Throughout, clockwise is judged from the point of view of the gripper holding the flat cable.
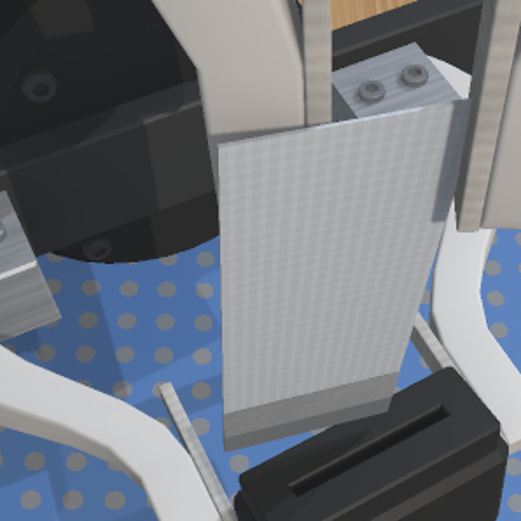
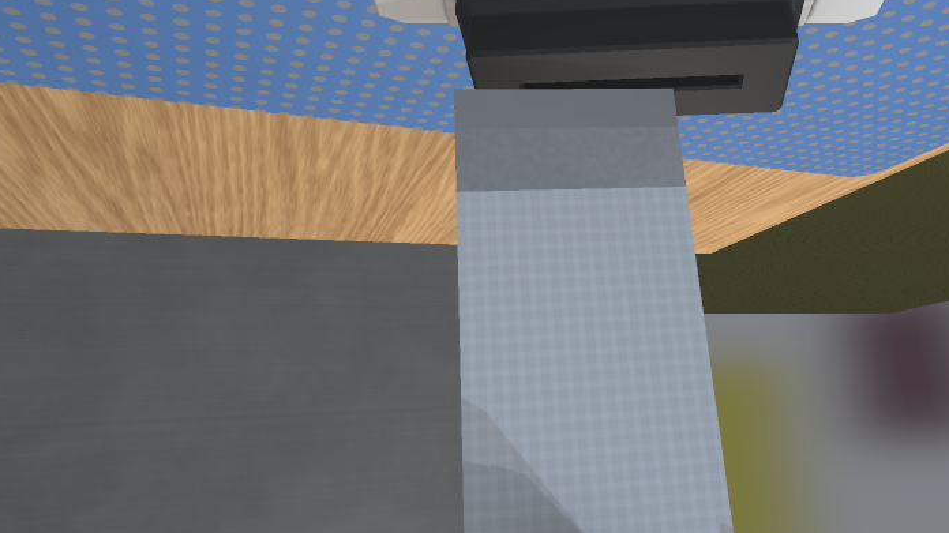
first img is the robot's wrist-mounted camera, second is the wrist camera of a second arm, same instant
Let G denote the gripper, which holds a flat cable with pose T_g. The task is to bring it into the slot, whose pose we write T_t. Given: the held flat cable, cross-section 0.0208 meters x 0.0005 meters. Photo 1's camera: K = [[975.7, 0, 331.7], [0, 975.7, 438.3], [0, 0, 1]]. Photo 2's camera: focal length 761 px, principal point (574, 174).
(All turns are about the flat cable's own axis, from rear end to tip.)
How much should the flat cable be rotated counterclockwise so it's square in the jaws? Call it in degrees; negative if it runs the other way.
-17
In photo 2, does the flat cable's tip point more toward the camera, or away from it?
away
